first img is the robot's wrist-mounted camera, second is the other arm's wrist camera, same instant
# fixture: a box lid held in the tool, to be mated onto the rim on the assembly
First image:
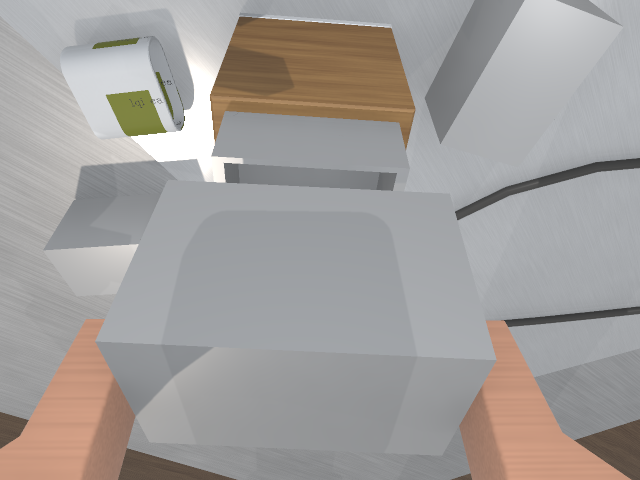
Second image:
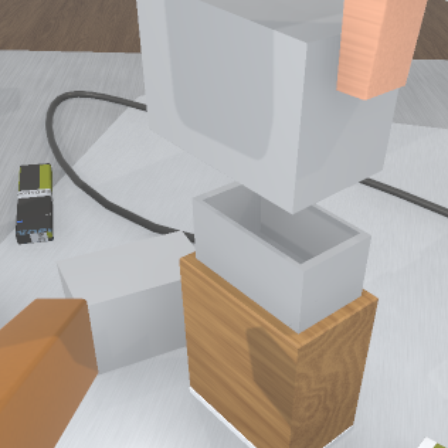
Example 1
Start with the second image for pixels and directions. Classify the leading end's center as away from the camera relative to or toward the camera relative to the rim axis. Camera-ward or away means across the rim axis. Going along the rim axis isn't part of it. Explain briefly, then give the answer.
The second image: leading end at (262, 150), rim at (279, 216)
The first image: leading end at (307, 246), rim at (308, 205)
Let g be the gap along the axis, d the offset away from the second image's camera, and s the offset to the right in the second image
s ≈ -4.6 mm
In the second image it looks 14.7 mm out along the axis: 0.86 g + 0.52 d + 0.01 s = 14.7
In the first image it looks 0.1 mm across the axis (right is positive): 0.71 d - 0.71 s = 0.1
Solving: g = 19.8 mm, d = -4.5 mm
=> toward
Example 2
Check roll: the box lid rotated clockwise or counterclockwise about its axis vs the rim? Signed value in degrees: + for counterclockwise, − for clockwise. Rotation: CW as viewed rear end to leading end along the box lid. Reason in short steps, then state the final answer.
Across its leading end, its midline runs from (214, 169) to (306, 133)
Matched to the rim, that would run from (212, 168) to (307, 134)
So it's rolled about 2° counterclockwise
=> +2
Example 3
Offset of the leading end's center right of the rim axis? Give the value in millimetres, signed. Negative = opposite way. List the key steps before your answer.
Leading end at (262, 150), rim at (279, 216)
Gap along the axis ≈ 19.9 mm
Pushed straight on, it lands at (260, 224)
Its miss has a component of 18.0 px left
Scale that way ≈ 3.89 px/mm
Offset = 18.0 / 3.89 = 4.6 mm
=> -4.6
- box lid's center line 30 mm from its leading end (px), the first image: (297, 393)
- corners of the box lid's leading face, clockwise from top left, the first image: (168, 178), (449, 192), (417, 300), (194, 289)
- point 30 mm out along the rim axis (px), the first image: (304, 309)
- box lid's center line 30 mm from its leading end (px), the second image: (269, 6)
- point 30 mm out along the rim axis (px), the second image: (284, 99)
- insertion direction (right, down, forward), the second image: [-0.05, 0.73, 0.68]
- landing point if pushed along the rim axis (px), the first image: (309, 183)
